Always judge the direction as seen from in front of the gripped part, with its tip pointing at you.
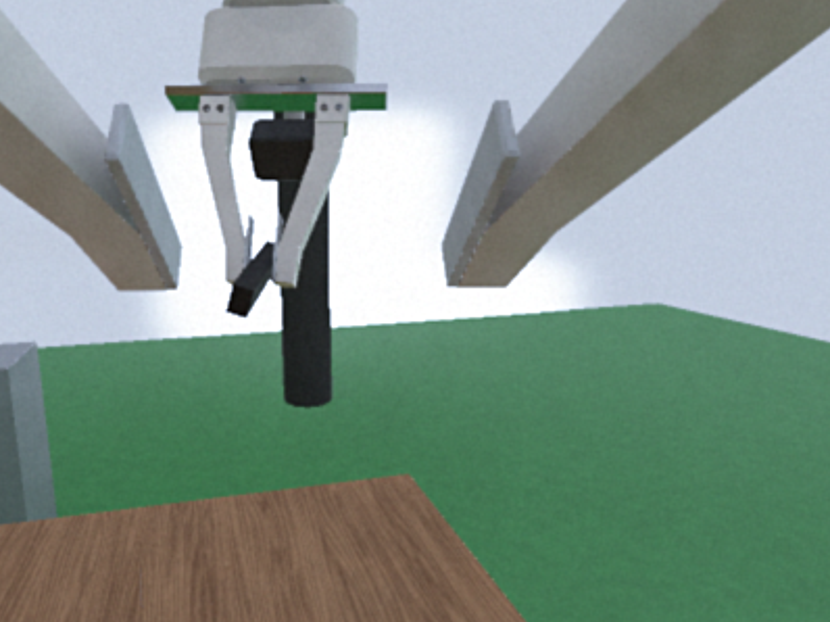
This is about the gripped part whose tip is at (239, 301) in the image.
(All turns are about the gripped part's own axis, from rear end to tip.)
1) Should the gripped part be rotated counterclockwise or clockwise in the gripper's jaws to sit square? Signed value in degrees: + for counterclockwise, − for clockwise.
17.2
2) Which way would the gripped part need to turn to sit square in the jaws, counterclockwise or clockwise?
counterclockwise
